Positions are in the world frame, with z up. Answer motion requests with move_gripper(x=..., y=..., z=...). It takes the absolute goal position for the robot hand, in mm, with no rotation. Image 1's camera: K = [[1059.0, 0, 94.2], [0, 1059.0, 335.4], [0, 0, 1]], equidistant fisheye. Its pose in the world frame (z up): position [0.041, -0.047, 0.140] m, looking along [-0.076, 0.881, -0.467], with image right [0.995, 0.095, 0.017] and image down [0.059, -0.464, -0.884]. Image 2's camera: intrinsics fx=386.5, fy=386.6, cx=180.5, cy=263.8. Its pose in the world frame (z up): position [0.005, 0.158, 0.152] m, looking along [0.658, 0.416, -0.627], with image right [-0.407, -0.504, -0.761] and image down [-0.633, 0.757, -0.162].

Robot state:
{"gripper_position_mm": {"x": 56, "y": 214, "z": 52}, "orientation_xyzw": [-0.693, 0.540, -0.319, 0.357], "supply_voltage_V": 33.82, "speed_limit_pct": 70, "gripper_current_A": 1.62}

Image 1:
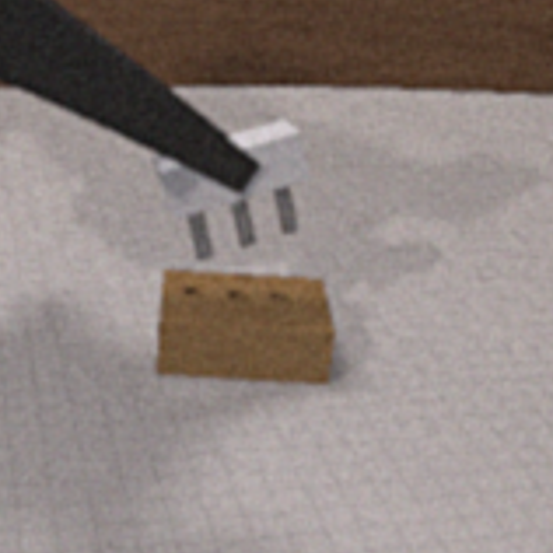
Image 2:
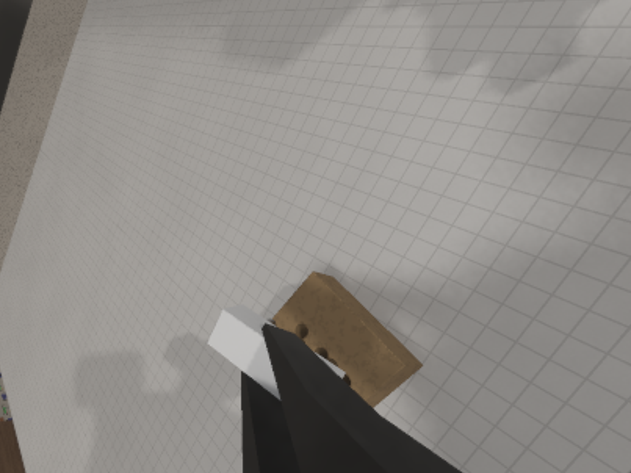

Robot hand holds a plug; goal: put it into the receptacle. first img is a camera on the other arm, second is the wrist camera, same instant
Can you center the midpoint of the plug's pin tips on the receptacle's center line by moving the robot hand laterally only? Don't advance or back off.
move_gripper(x=55, y=218, z=52)
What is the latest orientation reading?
[-0.693, 0.540, -0.319, 0.357]
